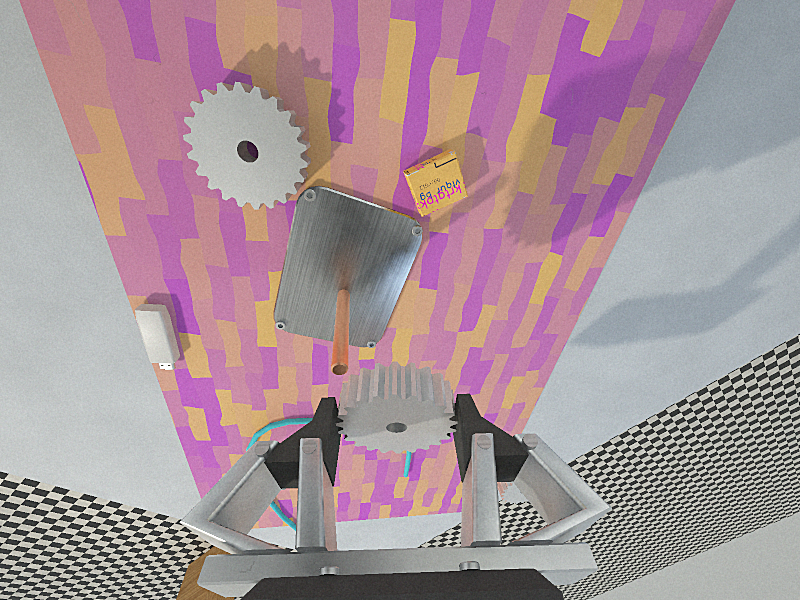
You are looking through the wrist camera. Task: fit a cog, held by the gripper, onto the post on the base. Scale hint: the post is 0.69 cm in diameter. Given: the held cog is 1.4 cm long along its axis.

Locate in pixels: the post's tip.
(339, 370)
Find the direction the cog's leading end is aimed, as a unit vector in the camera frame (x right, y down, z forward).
[0.00, -0.66, 0.75]
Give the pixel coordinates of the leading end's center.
(396, 396)
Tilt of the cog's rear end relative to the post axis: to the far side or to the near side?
far side
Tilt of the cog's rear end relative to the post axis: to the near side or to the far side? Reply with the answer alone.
far side
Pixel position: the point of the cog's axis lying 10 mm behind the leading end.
(396, 418)
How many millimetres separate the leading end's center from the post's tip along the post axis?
5 mm
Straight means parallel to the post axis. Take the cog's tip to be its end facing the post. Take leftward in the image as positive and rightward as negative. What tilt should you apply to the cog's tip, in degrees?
7°
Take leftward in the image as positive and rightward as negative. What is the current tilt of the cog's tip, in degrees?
-7°
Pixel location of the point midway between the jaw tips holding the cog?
(396, 411)
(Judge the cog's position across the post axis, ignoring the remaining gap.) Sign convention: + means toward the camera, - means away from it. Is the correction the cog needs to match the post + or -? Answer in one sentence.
The correction is +.
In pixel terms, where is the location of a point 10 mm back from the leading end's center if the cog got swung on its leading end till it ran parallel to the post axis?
(399, 416)
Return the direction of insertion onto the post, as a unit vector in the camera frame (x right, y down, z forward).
[-0.13, -0.51, 0.85]
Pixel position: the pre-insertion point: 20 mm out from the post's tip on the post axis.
(337, 410)
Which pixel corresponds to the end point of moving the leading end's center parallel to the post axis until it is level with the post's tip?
(395, 386)
